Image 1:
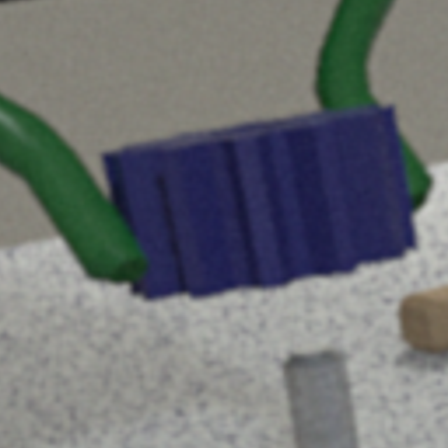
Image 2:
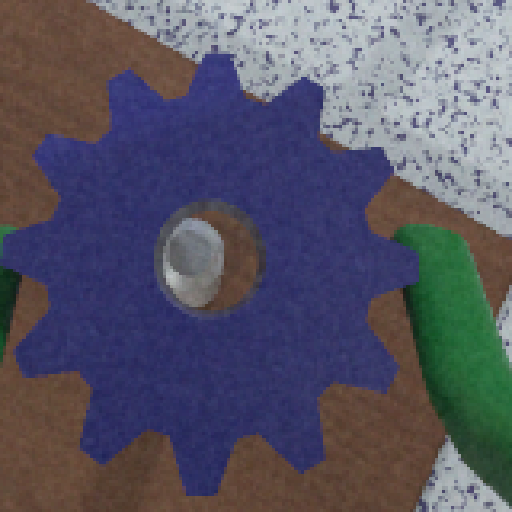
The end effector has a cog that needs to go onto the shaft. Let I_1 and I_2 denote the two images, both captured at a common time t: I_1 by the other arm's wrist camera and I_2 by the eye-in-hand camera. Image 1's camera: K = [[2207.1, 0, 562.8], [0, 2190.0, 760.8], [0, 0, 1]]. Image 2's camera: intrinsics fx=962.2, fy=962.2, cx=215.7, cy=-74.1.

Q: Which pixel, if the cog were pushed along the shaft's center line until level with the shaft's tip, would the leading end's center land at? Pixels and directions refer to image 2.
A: [210, 267]
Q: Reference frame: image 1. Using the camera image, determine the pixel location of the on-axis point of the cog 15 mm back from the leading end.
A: [252, 151]
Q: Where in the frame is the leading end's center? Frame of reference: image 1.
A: [275, 271]
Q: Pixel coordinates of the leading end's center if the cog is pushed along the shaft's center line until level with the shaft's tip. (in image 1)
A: [289, 352]
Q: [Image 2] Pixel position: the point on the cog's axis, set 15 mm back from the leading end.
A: [209, 258]
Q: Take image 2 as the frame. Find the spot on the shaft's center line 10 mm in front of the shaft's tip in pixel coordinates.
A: [187, 245]
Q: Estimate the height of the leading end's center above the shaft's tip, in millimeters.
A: 10 mm
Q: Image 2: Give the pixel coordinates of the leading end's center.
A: [210, 260]
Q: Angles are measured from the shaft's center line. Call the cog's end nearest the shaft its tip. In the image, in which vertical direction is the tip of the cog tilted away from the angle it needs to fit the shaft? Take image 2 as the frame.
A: Up
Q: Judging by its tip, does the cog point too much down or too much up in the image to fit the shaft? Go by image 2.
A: up
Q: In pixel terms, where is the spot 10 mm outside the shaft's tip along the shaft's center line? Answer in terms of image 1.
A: [299, 272]
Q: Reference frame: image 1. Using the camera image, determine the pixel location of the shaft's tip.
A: [311, 349]
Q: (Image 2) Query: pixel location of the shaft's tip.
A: [189, 253]
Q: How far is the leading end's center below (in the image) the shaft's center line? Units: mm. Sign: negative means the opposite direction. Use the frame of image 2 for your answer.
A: 2
